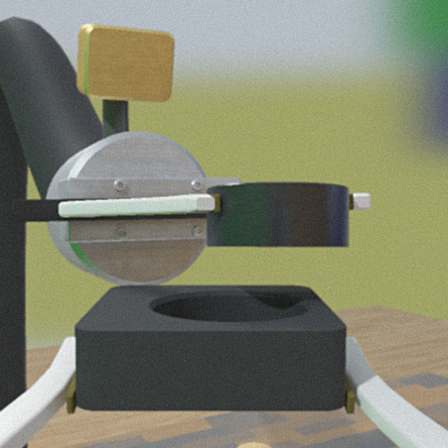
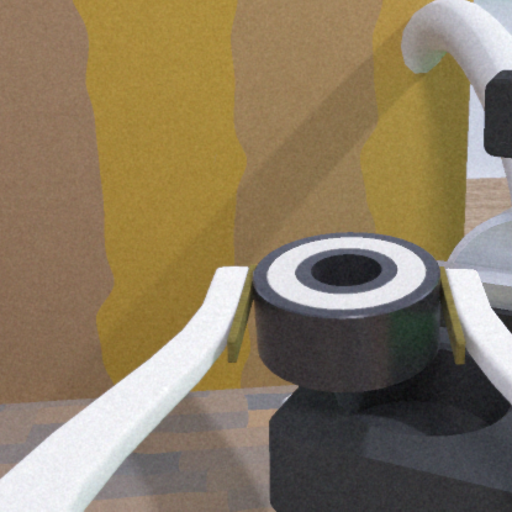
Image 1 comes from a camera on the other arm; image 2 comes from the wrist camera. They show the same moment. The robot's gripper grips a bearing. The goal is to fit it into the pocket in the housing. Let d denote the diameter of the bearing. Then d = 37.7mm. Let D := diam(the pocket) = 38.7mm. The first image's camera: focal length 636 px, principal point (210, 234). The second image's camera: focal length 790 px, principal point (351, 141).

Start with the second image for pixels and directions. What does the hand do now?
Swing the bearing's top 5° farther from the camera, pivoting on its lower end. Move the bearing 15.8 mm right and 6.9 mm farther from the camera. Then slide it straight in.
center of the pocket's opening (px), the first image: (230, 304)
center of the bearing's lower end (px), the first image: (276, 247)
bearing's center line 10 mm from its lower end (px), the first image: (277, 209)
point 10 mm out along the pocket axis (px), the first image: (230, 264)
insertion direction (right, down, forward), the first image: [0.00, 1.00, 0.08]
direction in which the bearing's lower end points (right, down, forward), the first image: [0.00, 1.00, -0.02]
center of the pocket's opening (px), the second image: (422, 382)
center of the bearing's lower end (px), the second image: (348, 338)
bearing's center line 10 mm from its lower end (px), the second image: (347, 294)
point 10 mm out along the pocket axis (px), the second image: (423, 340)
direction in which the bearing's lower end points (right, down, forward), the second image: [0.03, 0.95, 0.30]
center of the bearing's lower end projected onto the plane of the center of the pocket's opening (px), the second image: (348, 396)
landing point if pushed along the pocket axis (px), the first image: (276, 296)

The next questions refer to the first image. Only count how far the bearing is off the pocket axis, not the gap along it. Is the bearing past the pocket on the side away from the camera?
Yes
